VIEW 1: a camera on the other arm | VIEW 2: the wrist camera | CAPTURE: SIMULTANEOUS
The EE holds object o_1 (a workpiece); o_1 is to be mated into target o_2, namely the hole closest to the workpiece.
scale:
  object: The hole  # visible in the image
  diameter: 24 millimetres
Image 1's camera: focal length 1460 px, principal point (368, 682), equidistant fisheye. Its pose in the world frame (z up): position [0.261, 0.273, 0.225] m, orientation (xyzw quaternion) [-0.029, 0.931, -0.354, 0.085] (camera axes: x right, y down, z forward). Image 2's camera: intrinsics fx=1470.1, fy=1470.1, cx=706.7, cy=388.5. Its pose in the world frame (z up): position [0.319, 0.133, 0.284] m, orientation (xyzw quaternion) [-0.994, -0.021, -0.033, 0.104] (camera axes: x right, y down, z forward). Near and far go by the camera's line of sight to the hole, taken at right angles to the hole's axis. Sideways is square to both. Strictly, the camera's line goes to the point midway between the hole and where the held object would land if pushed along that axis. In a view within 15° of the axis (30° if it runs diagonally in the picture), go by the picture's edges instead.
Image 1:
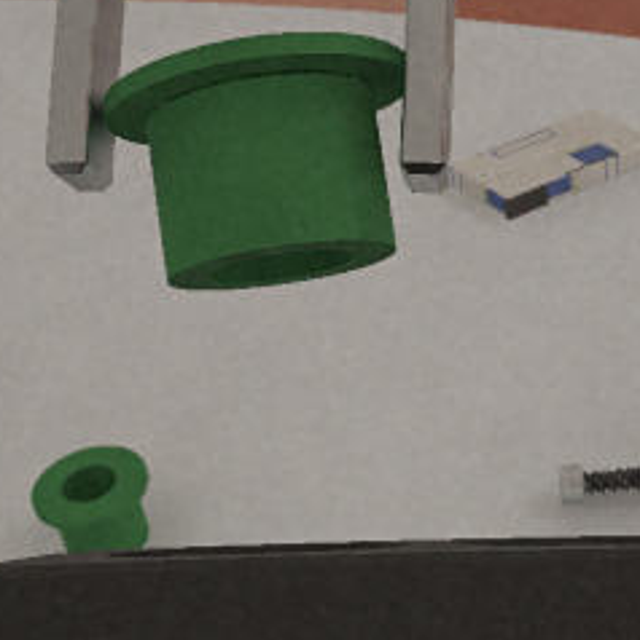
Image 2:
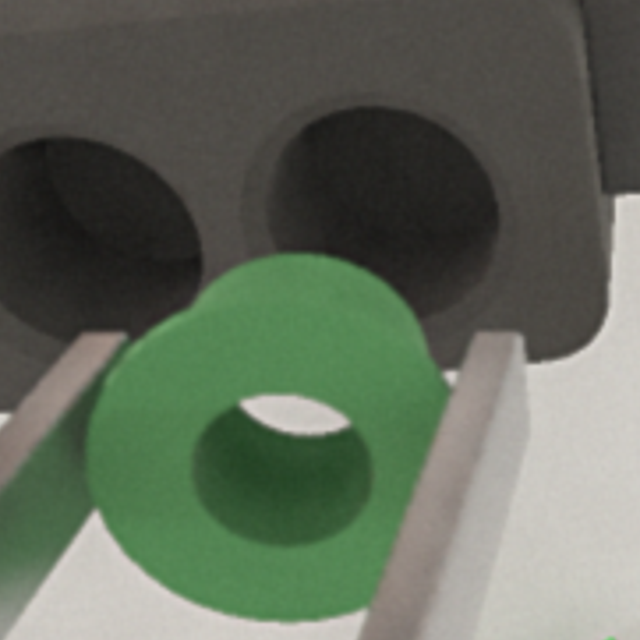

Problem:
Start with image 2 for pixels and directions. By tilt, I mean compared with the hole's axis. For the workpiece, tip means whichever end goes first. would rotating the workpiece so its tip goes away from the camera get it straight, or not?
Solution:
no
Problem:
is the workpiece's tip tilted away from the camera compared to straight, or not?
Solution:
yes
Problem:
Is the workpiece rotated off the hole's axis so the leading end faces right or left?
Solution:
left
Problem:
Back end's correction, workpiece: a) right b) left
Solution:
b
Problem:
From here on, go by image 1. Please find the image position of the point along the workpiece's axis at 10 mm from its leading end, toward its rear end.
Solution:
(267, 163)
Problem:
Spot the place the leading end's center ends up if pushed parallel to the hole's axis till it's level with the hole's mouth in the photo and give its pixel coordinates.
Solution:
(290, 547)
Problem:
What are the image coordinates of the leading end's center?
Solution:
(282, 266)
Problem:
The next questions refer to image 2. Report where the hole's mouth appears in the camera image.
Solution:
(380, 225)
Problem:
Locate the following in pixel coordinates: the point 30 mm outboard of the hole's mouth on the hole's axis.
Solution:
(321, 366)
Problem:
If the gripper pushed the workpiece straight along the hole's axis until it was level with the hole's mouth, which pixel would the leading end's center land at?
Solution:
(357, 245)
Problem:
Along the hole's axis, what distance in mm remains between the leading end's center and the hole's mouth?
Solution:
26.0 mm
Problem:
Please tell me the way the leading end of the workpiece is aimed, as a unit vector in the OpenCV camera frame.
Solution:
[-0.14, -0.47, 0.87]
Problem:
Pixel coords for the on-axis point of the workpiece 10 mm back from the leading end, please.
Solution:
(293, 422)
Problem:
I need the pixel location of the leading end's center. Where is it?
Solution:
(305, 366)
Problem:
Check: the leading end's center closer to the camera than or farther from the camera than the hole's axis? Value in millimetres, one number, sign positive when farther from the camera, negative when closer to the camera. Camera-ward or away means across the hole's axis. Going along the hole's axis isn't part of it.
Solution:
3.1
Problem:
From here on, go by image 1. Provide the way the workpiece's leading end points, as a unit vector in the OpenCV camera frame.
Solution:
[0.14, 0.98, 0.12]
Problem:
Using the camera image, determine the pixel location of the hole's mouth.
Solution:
(258, 549)
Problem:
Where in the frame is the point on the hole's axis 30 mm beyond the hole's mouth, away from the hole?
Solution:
(249, 221)
